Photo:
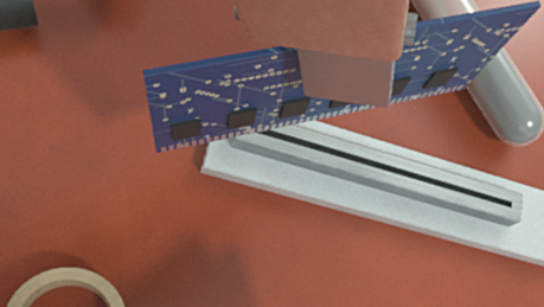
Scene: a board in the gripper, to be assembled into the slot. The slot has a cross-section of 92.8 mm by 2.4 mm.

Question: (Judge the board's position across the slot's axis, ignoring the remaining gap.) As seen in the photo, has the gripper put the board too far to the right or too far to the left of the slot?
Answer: It has put it too far to the left.
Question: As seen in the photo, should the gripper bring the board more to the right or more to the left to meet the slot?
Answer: It should bring it more to the right.
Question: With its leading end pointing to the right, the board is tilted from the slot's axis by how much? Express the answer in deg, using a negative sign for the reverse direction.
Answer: 6
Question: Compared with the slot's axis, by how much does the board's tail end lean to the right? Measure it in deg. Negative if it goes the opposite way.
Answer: -6
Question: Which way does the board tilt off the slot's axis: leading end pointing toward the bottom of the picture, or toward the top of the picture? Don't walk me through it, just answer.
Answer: Up
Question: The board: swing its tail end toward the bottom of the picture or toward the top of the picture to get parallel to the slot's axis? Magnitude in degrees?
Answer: 2° up
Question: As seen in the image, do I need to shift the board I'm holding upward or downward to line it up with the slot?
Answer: downward
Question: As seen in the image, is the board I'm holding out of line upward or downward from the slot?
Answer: upward
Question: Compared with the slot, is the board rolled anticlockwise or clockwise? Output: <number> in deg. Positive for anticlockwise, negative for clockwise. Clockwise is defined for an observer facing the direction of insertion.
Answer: 28
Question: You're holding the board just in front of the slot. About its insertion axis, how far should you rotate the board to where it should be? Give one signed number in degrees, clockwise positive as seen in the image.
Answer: +28°
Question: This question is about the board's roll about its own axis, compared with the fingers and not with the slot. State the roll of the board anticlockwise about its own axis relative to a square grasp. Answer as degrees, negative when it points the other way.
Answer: 28
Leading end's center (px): [319, 116]
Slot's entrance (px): [388, 168]
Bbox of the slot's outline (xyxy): [254, 125, 508, 207]
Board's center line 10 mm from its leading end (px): [325, 103]
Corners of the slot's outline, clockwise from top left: [256, 125], [508, 200], [507, 207], [254, 132]
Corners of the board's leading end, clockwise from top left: [163, 146], [455, 85], [456, 90], [165, 151]
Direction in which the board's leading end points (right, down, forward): [-0.23, 0.23, 0.95]
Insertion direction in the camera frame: [-0.33, 0.25, 0.91]
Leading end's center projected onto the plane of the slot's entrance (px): [299, 143]
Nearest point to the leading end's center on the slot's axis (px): [416, 145]
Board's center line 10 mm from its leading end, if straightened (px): [329, 102]
